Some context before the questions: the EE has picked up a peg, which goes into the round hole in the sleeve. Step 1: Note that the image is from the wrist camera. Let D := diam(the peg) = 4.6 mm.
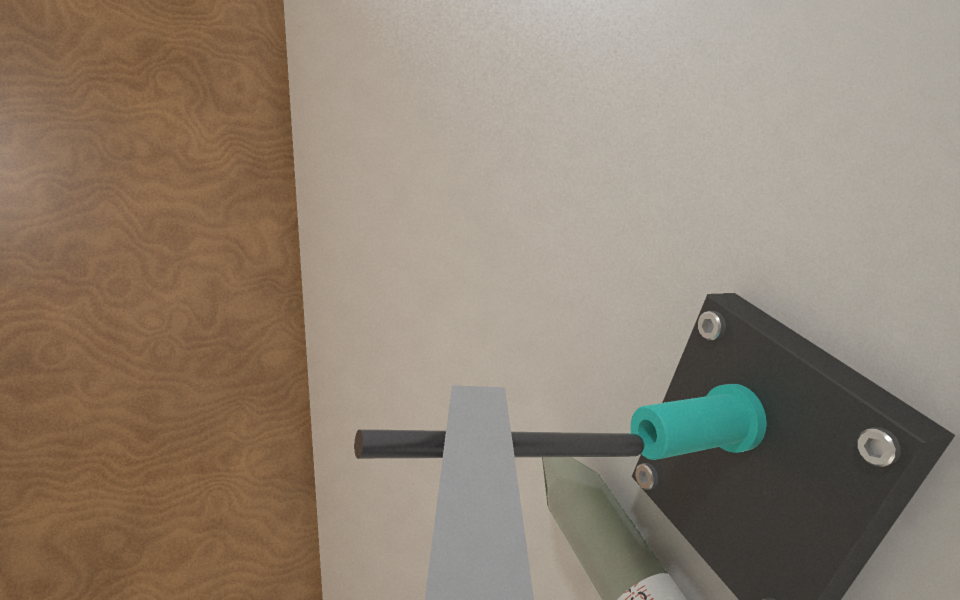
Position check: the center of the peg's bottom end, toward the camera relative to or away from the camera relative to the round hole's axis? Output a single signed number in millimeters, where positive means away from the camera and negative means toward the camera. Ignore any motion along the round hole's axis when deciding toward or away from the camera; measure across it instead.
-1
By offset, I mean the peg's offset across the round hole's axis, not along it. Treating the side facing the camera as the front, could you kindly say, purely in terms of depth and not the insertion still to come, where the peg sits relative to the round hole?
In front of it
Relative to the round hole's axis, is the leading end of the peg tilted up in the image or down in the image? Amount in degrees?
down, 8°
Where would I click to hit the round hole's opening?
[647, 432]
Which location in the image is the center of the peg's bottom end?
[641, 444]
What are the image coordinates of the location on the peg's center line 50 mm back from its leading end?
[412, 444]
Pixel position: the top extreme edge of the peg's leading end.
[640, 439]
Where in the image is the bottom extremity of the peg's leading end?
[641, 450]
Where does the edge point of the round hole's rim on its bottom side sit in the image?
[650, 446]
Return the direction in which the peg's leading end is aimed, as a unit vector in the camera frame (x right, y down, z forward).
[0.88, 0.11, 0.46]
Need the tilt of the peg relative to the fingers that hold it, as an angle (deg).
71°
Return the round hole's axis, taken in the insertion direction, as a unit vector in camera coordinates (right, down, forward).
[0.88, -0.03, 0.47]
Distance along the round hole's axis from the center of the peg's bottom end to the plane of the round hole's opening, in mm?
3 mm
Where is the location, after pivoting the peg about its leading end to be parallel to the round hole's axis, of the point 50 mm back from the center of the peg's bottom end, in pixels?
[411, 488]
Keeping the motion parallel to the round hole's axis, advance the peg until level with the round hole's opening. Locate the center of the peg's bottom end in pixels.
[652, 442]
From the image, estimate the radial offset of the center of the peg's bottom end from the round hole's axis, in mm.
2 mm
